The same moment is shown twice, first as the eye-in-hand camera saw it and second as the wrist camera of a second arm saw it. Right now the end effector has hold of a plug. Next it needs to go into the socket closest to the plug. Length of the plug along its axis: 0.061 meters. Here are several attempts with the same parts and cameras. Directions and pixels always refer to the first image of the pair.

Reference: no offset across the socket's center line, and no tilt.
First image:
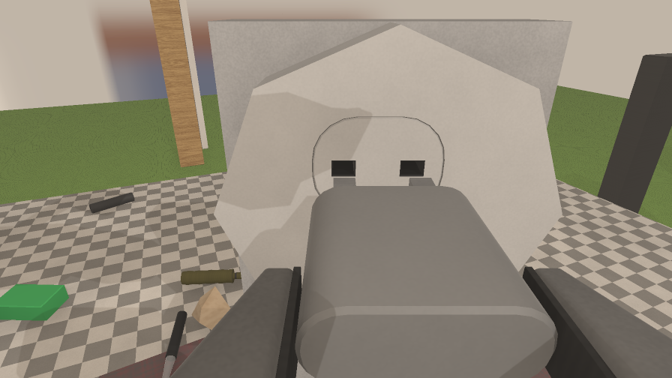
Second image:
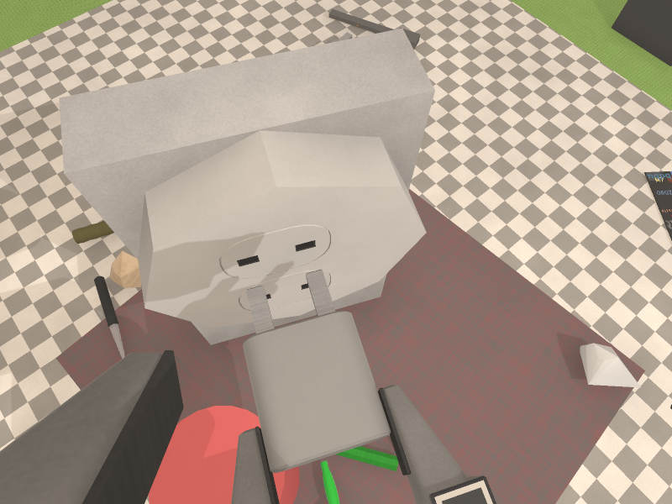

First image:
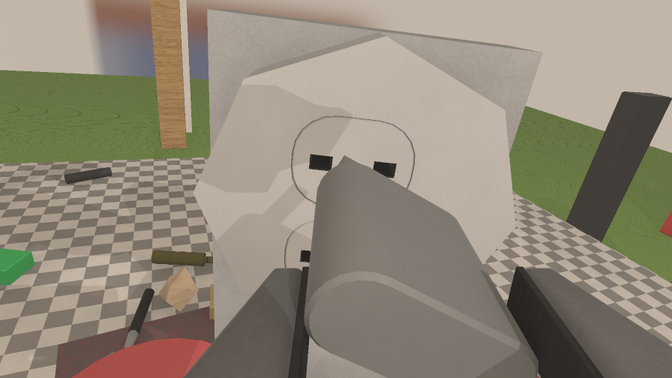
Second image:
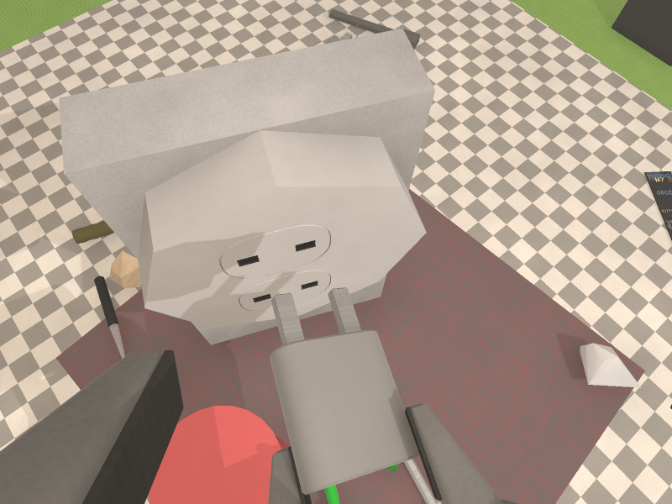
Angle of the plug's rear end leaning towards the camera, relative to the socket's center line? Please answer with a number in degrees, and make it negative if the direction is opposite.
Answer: 0.0

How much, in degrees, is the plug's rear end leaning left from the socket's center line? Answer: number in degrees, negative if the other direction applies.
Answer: 0.0

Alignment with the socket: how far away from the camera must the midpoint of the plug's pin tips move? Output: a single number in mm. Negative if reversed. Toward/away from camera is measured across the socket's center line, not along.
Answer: 1.1
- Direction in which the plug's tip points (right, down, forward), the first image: [0.00, -0.43, 0.91]
